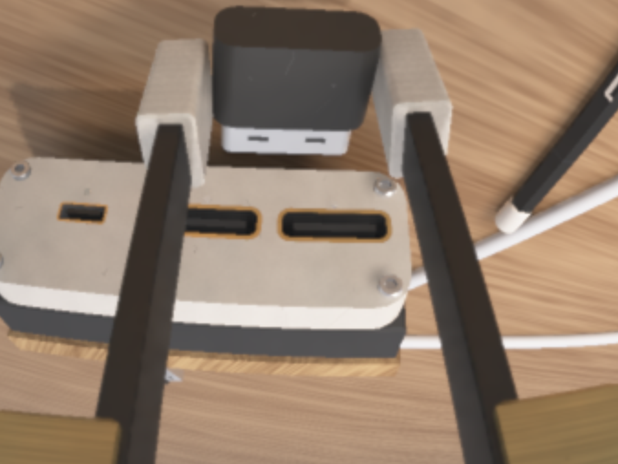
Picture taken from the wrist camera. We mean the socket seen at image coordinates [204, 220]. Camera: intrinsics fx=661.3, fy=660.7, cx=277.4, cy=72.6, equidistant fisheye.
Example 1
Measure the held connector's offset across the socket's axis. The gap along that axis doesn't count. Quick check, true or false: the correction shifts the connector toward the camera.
False

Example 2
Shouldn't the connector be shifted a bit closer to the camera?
No

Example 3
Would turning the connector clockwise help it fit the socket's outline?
Yes.

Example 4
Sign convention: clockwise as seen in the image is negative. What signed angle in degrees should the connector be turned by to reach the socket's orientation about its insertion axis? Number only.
-4

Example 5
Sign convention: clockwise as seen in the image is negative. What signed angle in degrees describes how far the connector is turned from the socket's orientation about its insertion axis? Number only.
4

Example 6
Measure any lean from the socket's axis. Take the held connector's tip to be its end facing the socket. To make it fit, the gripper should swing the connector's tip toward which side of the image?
Right

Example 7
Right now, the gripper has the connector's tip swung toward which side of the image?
Left

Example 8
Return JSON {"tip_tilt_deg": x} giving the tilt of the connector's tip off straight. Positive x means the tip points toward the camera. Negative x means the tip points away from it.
{"tip_tilt_deg": 2}

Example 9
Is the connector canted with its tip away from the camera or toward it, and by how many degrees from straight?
Tip toward the camera, 2°

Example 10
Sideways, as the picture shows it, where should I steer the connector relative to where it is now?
Further left
